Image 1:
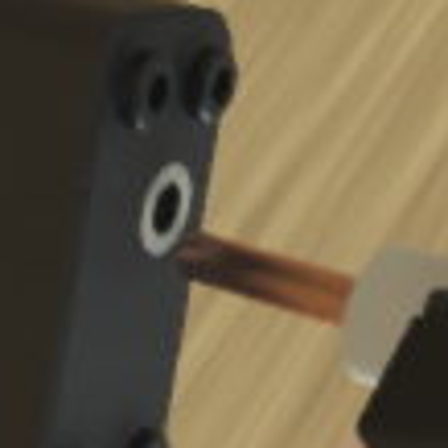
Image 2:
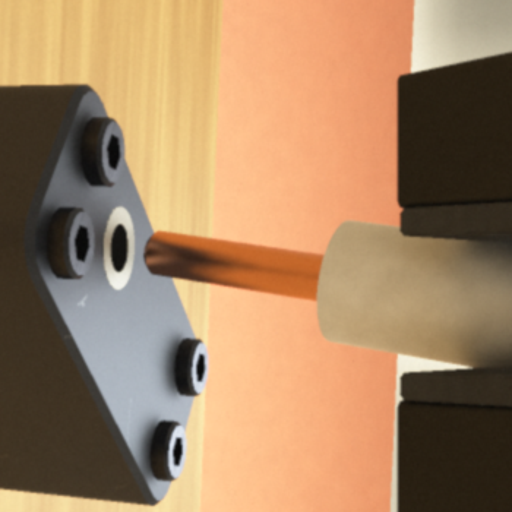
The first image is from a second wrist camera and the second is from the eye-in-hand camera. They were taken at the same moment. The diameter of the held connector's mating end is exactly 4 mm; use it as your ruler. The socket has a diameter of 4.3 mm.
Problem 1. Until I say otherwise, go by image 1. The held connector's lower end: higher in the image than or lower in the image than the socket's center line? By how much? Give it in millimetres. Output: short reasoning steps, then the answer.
Tip at (189, 253), socket at (166, 209)
Gap along the axis ≈ 1.4 mm
Pushed straight in, it lands at (174, 249)
Its miss has a component of 36.2 px down in the image
Scale that way ≈ 12.86 px/mm
Offset = 36.2 / 12.86 = 2.8 mm
Answer: 2.8 mm lower
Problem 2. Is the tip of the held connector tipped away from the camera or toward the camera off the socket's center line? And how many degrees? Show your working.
If it were straight, the held connector would be seen about 64° from end-on
It's seen about 54° from end-on
Its tail end leans 64 - 54 = 10° toward the camera, so its tip points away from the camera
Answer: 10° away
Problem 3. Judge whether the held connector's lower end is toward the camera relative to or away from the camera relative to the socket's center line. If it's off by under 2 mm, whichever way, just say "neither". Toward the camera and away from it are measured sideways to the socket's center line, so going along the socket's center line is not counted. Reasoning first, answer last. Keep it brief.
Image 1: tip at (189, 253), socket at (166, 209)
Image 2: tip at (151, 251), socket at (119, 248)
Let g be the gap along the axis, d the offset away from image 1's camera, and s the offset downward in image 1
s ≈ 2.8 mm
In image 1 it looks 2.7 mm out along the axis: 0.89 g + 0.46 d - 0.01 s = 2.7
In image 2 it looks 0.2 mm across the axis (down is positive): -0.6 d + 0.8 s = 0.2
Solving: g = 1.3 mm, d = 3.4 mm
Answer: away
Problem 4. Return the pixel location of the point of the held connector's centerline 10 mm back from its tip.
(291, 285)
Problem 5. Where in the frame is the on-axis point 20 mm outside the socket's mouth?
(404, 277)
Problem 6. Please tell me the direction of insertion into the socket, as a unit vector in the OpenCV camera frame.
[-0.82, -0.29, 0.49]
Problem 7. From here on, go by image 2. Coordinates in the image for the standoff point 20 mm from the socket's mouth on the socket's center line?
(347, 255)
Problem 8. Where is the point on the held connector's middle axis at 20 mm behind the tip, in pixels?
(364, 284)
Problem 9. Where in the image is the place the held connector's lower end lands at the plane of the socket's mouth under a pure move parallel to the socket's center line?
(137, 251)
